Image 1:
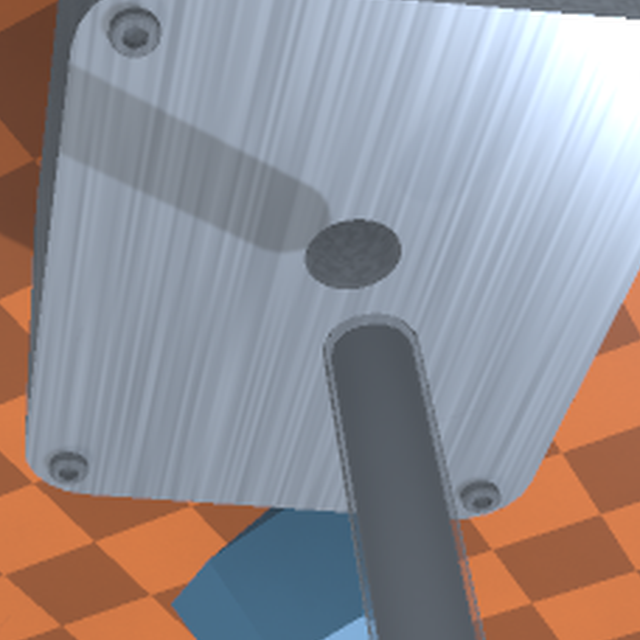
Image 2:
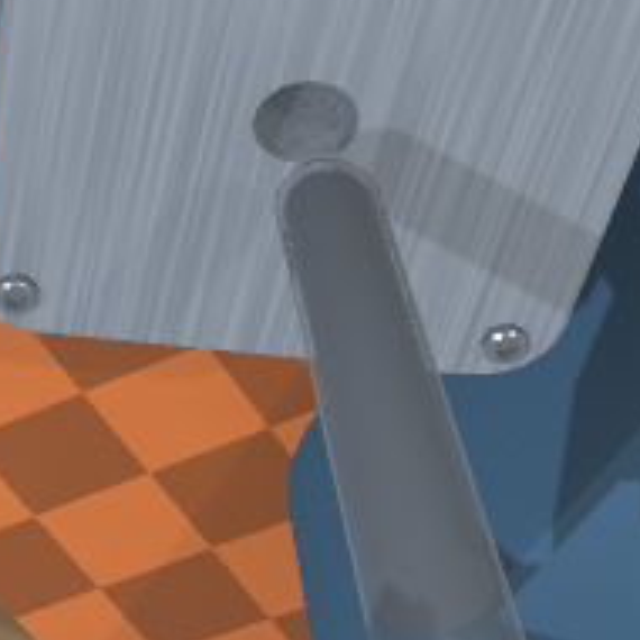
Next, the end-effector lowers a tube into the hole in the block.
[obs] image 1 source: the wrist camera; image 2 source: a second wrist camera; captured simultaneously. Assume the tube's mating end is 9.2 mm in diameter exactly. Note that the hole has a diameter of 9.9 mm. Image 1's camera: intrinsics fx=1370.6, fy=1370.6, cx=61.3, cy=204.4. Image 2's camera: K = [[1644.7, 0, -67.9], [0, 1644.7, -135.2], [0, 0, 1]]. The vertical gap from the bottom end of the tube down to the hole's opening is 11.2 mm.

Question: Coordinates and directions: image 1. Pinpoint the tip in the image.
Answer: [369, 339]
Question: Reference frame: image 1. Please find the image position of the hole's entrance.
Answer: [353, 255]
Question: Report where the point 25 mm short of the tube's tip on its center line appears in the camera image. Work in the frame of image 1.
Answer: [414, 577]
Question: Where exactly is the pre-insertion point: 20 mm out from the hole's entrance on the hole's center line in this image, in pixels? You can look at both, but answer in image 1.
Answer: [384, 403]
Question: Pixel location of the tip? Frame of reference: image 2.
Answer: [325, 197]
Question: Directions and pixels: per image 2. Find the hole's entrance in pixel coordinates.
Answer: [305, 122]
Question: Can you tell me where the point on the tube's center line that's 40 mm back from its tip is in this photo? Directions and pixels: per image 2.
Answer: [422, 553]
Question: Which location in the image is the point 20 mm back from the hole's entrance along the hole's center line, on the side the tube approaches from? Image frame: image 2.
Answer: [342, 277]
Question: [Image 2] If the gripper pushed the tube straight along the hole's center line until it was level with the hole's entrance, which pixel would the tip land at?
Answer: [306, 116]
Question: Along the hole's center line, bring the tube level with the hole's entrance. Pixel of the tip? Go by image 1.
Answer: [352, 260]
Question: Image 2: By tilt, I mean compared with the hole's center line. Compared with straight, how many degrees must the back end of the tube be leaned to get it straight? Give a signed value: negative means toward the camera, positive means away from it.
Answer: +7°
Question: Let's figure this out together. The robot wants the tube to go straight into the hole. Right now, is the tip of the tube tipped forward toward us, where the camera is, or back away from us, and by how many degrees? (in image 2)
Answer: Back away from us, 7 degrees.
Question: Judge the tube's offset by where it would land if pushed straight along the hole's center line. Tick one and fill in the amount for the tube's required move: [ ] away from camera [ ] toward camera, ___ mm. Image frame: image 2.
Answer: Away from camera, 1 mm
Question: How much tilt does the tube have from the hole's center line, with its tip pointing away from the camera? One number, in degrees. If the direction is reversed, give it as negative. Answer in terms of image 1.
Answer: -7
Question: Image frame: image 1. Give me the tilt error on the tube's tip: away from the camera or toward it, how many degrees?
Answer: Toward the camera, 7°
